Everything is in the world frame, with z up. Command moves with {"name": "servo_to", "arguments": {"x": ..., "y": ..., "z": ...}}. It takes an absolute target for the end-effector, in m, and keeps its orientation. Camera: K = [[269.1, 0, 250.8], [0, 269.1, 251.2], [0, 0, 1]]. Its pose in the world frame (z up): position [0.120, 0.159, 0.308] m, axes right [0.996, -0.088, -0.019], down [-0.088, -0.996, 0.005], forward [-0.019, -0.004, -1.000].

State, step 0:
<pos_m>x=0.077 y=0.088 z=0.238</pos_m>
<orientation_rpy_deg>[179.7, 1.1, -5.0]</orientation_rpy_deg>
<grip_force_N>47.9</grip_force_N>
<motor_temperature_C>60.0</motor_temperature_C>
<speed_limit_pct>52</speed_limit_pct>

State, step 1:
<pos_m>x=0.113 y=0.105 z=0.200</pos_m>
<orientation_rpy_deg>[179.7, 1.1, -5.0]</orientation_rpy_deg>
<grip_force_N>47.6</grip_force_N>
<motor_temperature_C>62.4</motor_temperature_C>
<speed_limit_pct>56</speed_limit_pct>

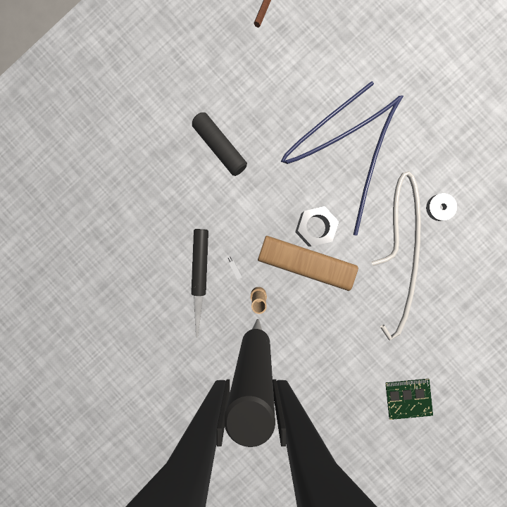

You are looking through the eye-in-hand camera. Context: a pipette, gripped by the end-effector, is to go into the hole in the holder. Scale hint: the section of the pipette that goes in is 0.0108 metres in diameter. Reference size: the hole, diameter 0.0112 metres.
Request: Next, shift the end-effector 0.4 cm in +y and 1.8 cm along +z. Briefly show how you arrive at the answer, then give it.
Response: Now at x=0.113 y=0.105 z=0.200
Move by x=0.000 y=0.004 z=0.018
x: 0.113 + 0.000 = 0.113
y: 0.105 + 0.004 = 0.109
z: 0.200 + 0.018 = 0.218
So: {"name": "servo_to", "arguments": {"x": 0.113, "y": 0.109, "z": 0.218}}

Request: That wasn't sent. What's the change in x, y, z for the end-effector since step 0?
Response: x=0.036 y=0.017 z=-0.038
